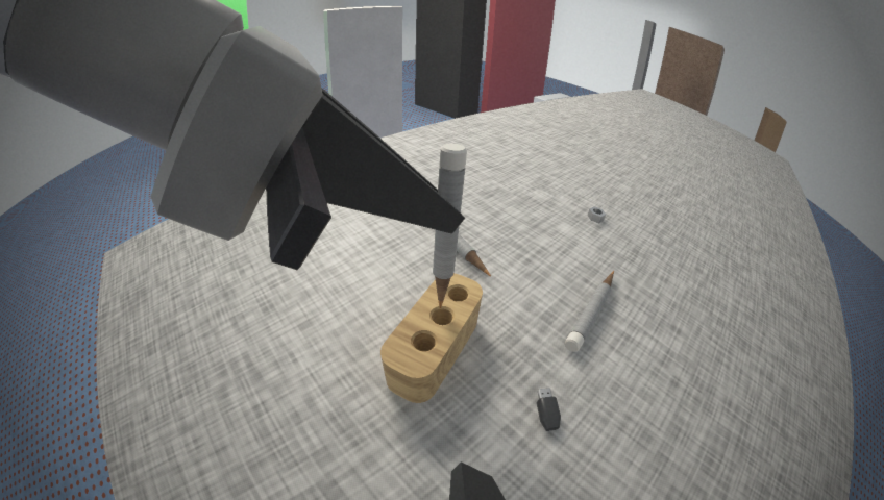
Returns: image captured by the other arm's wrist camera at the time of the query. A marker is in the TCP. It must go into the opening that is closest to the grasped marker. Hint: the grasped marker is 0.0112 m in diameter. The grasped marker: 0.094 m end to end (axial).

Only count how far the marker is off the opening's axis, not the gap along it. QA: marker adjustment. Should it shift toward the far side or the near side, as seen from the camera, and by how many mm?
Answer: Near side, 5.6 mm

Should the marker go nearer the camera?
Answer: Yes

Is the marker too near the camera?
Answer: No

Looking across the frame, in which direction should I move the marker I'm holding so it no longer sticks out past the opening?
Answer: To the right.

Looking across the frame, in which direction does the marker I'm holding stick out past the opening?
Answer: To the left.

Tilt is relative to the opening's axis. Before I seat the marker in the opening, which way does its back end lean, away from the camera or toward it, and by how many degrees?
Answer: Away from the camera, by 4 degrees.
